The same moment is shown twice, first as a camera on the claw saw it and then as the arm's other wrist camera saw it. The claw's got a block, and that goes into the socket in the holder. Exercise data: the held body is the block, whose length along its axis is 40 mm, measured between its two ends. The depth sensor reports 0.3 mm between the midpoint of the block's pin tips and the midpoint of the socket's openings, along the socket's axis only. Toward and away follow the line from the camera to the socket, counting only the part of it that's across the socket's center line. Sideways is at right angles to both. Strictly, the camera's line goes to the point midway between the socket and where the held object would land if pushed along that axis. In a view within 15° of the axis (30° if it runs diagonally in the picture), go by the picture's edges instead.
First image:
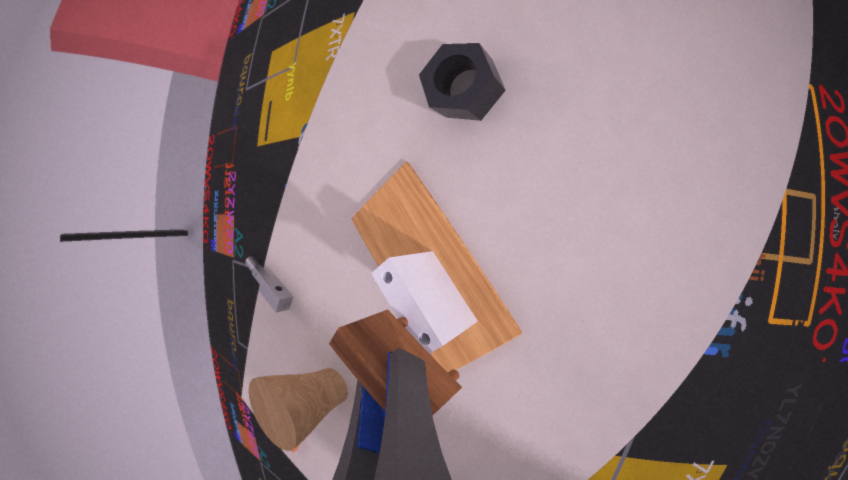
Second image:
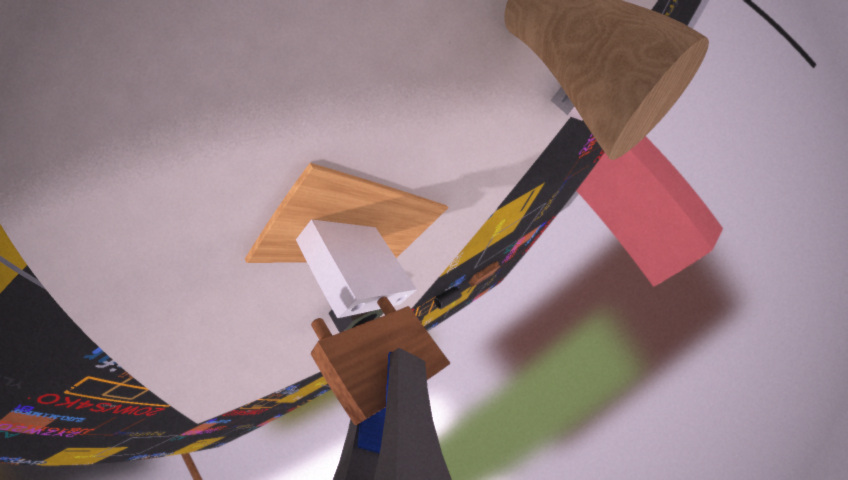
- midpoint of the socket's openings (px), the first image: (405, 308)
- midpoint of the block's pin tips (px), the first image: (429, 347)
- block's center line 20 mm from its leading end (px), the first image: (403, 363)
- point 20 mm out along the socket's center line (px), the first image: (377, 318)
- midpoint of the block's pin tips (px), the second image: (351, 309)
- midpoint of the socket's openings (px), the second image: (381, 302)
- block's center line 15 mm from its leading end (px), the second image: (371, 340)
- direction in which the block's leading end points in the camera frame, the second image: [-0.58, -0.74, 0.35]
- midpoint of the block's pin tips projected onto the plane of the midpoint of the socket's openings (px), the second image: (350, 308)
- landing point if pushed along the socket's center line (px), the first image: (429, 347)
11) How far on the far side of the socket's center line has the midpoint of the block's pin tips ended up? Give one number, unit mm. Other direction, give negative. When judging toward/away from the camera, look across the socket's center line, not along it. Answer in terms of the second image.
-17
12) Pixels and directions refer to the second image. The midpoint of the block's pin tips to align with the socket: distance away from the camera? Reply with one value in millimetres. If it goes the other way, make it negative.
+17
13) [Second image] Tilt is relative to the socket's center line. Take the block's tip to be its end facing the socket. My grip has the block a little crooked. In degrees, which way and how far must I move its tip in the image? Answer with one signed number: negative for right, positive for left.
-2°
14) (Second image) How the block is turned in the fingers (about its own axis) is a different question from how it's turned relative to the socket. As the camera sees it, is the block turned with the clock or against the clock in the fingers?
against
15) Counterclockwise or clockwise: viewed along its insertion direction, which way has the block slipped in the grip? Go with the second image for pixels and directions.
It has slipped counterclockwise in the grip.
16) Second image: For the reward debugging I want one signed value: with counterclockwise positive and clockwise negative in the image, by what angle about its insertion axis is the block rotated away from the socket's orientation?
15°
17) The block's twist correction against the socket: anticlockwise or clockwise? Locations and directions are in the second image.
The twist correction is clockwise.
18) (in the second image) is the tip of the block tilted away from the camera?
yes
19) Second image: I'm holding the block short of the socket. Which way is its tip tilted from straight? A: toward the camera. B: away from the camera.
B
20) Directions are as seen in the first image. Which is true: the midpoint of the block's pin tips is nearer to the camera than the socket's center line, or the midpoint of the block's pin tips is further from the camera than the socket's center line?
nearer
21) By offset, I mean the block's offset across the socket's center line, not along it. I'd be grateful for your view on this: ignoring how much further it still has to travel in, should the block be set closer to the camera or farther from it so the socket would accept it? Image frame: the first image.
farther
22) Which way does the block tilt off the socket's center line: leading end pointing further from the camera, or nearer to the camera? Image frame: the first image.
nearer
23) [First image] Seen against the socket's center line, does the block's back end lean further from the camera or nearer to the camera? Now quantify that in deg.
further, 2 degrees
